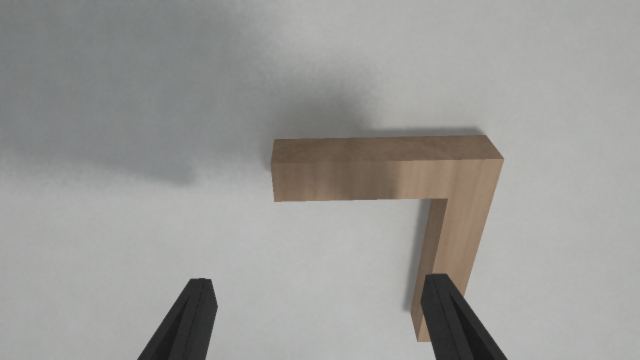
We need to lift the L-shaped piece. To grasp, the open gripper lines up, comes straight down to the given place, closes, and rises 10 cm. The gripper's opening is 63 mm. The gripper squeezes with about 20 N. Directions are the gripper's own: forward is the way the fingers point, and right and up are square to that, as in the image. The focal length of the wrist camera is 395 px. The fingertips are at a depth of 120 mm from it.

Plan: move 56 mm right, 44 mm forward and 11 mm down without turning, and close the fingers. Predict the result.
It's held firmly, and lifts cleanly.
